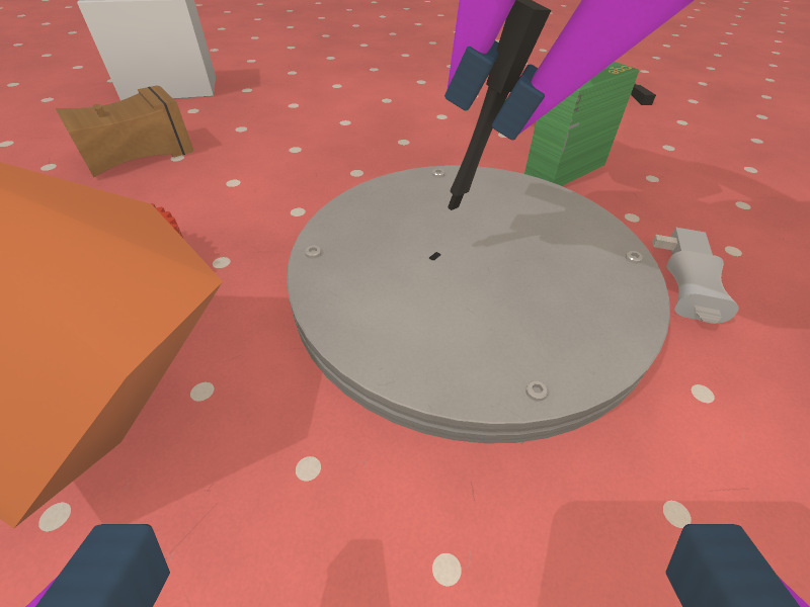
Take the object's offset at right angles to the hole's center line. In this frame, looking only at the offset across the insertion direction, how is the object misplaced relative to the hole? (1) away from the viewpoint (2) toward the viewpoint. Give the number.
1
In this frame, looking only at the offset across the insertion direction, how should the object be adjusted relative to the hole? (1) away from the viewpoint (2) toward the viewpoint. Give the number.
2
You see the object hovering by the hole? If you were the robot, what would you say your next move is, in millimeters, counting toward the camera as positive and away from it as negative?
+2.1 mm
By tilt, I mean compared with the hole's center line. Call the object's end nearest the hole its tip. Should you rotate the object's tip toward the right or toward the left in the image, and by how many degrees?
Toward the right, 13°
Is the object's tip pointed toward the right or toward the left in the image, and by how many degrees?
Toward the left, 13°
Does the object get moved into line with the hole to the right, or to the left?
left
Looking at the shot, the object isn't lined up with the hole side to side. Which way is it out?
Right
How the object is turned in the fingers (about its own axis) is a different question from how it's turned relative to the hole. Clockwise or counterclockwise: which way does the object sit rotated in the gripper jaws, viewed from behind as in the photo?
Clockwise
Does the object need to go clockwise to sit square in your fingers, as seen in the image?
No
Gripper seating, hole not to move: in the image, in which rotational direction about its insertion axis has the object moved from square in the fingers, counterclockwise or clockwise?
Clockwise
